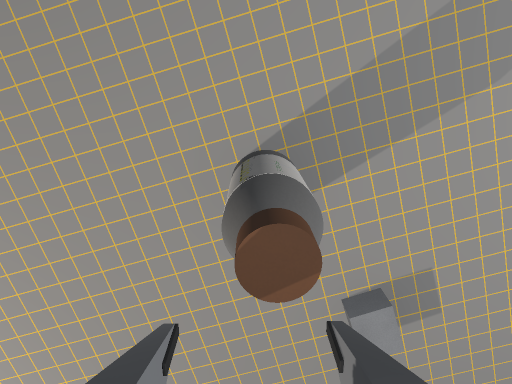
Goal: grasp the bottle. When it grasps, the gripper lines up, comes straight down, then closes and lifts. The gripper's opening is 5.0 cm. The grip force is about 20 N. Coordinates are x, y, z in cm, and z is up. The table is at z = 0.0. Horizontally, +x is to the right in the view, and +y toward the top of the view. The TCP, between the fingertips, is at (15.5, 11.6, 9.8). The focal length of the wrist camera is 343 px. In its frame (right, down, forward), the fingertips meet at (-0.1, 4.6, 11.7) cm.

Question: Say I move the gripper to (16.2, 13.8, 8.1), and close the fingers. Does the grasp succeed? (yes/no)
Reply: yes

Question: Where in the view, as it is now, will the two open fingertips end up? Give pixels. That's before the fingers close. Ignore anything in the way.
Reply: (206, 247) and (340, 245)

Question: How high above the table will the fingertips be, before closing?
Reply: 8.1 cm
